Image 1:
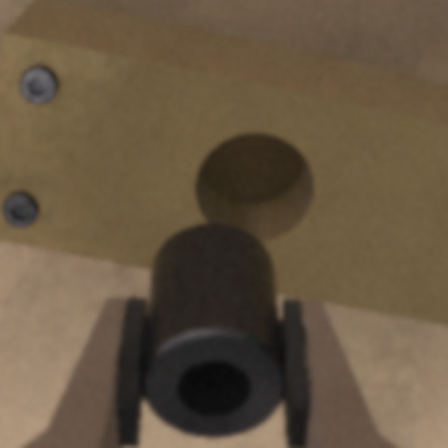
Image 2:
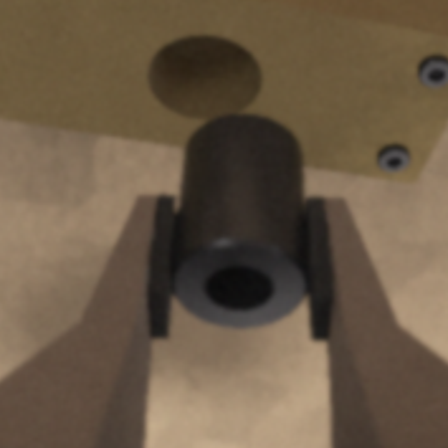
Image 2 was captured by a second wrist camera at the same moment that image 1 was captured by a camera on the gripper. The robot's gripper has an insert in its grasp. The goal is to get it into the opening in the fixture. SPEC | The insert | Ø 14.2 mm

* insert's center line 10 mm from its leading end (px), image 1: [213, 329]
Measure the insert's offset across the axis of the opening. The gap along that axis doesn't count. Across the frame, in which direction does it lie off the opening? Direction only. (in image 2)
right
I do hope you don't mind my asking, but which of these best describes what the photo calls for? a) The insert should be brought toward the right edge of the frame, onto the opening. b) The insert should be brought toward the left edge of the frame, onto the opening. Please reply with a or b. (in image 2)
b
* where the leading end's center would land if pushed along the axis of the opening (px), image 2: [245, 60]
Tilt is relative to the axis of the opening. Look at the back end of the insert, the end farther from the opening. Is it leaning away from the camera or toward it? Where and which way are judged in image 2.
Toward it
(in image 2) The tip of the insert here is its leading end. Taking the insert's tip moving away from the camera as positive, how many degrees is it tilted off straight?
6°
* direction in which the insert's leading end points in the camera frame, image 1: [-0.01, -0.53, 0.85]
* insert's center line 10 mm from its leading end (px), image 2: [241, 221]
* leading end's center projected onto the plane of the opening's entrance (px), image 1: [212, 212]
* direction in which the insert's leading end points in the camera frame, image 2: [0.02, -0.65, 0.76]
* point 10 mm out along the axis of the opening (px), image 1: [258, 221]
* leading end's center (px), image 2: [243, 160]
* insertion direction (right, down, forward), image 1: [-0.01, -0.45, 0.90]
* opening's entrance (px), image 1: [254, 189]
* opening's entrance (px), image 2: [204, 79]
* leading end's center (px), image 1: [212, 276]
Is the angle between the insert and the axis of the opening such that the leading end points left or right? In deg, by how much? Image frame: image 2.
1° right
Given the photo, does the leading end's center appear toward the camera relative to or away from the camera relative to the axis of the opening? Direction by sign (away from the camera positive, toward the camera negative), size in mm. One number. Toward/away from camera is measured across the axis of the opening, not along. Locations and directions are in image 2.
-4
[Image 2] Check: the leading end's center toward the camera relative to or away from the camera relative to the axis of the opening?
toward
